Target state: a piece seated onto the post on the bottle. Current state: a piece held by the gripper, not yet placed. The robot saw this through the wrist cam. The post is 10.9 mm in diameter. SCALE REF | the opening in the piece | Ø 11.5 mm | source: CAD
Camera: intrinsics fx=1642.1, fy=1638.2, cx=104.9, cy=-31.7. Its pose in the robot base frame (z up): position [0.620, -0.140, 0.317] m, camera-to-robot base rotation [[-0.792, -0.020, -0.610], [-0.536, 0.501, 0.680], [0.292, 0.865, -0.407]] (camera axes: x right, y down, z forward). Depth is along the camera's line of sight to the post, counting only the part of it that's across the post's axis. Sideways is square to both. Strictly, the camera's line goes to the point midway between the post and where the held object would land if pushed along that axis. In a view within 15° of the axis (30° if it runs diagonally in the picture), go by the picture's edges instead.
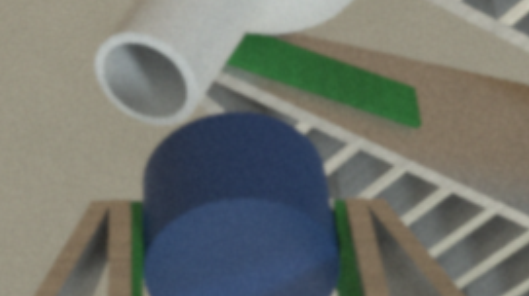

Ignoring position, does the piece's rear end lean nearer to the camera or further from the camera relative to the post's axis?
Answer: nearer

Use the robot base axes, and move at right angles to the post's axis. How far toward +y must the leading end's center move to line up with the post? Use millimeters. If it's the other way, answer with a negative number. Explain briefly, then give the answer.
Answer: Move to the right ≈ -11.8 mm, along [-0.61, -0.24, 0.76]
Move further from the camera ≈ 7.7 mm, along [-0.15, 0.97, 0.18]
y: -11.8 × -0.24 + 7.7 × 0.97 = 10.3 mm
Answer: 10.3

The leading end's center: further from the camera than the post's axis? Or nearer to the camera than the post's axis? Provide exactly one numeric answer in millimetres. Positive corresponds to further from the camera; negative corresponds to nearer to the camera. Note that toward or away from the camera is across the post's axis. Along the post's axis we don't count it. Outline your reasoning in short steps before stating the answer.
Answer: Leading end at (233, 181), post at (144, 80)
Gap along the axis ≈ 11.9 mm
Pushed straight on, it lands at (282, 101)
Its miss has a component of 58.6 px nearer to the camera
Scale that way ≈ 7.6 px/mm
Offset = 58.6 / 7.6 = 7.7 mm
Answer: -7.7

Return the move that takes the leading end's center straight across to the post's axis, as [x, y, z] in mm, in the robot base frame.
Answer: [6.1, 10.3, -7.5]

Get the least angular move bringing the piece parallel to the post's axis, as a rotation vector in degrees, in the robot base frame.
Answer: [-11, 19, 13]
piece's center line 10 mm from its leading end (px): (240, 261)
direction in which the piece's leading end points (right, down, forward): [0.01, -0.55, 0.83]
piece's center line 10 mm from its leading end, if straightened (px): (188, 256)
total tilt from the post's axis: 25 degrees
